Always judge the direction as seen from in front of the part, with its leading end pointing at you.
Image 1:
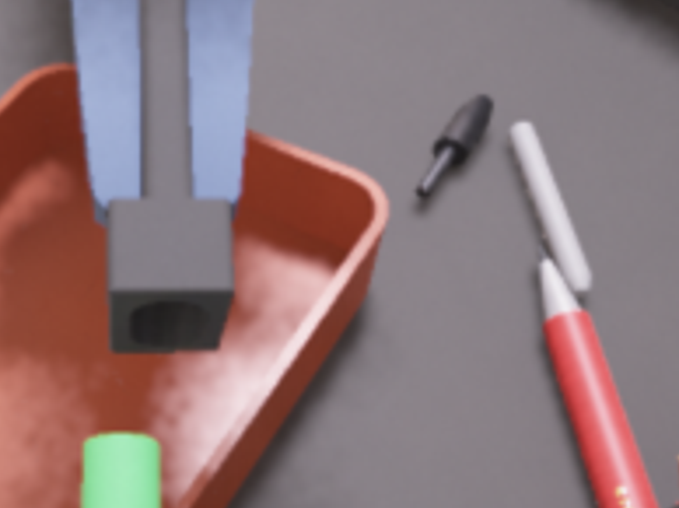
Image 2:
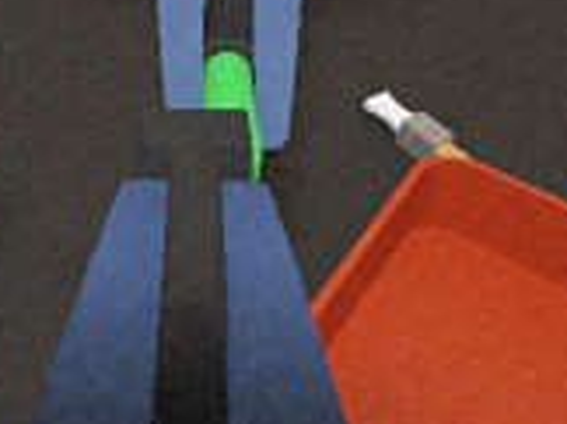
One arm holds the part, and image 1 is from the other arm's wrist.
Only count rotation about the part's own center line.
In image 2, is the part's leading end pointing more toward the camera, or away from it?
away
